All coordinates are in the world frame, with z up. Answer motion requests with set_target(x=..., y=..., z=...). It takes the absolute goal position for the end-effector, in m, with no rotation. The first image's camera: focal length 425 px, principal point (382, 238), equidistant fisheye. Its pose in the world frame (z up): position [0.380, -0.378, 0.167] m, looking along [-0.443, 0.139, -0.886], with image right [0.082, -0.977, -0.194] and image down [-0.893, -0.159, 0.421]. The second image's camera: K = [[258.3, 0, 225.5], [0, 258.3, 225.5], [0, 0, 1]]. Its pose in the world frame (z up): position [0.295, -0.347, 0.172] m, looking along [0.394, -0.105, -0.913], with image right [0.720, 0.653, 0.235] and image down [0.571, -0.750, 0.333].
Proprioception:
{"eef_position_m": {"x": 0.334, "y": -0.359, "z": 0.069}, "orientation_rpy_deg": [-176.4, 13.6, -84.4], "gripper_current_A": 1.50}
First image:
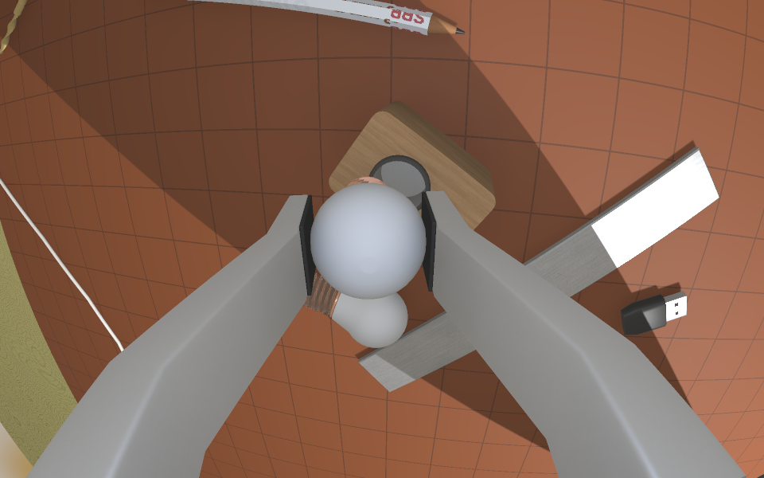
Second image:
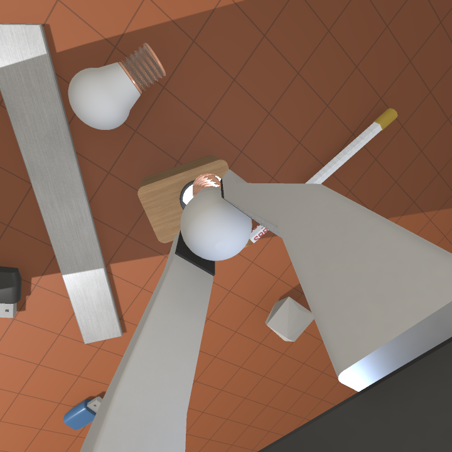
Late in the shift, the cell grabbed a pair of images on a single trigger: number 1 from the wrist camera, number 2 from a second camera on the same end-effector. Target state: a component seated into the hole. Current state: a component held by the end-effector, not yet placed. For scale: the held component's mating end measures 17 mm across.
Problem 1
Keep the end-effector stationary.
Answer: set_target(x=0.334, y=-0.359, z=0.069)
